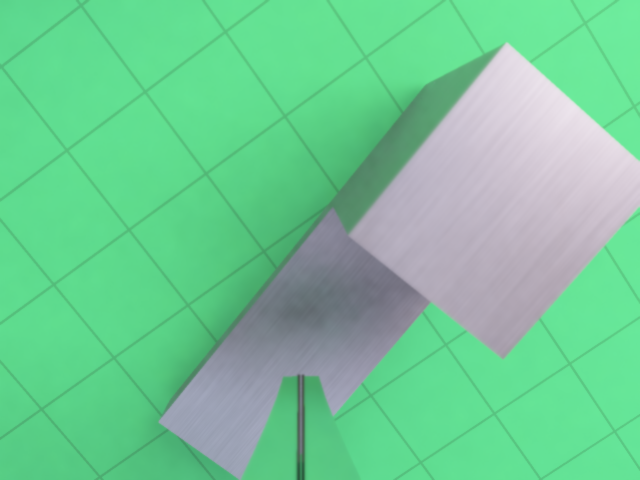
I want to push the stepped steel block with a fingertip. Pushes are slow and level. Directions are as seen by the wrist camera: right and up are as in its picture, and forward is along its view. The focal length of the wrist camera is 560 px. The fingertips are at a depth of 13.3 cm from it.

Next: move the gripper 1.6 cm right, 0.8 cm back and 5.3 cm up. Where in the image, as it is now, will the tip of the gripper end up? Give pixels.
(370, 163)

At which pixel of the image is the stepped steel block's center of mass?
(403, 245)

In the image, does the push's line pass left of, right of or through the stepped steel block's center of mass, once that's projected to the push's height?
Left of it

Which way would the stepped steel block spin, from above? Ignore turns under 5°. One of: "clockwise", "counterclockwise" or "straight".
clockwise

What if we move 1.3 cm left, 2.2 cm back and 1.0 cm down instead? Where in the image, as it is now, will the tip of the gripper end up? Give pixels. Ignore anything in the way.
(230, 471)

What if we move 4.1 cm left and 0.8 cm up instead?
(128, 360)

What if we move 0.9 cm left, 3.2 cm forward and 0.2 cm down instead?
(275, 368)

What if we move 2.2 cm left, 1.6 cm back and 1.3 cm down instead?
(192, 475)

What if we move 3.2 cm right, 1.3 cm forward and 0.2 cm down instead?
(426, 385)
